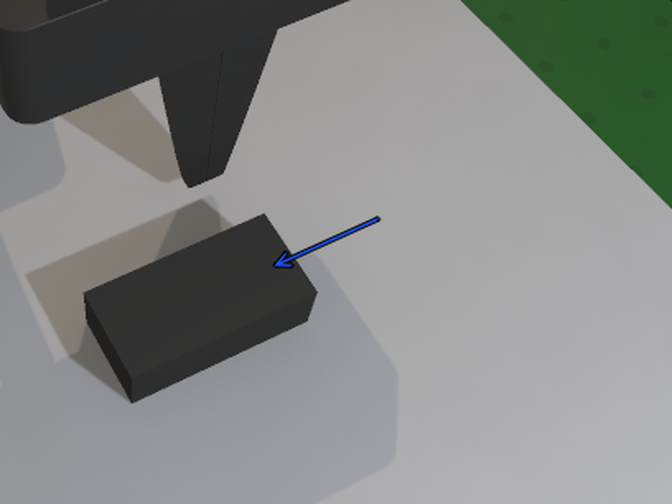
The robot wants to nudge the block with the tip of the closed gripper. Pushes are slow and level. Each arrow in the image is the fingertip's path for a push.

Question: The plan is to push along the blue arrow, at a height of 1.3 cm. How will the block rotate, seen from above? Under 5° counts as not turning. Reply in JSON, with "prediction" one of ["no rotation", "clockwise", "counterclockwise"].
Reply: {"prediction": "no rotation"}
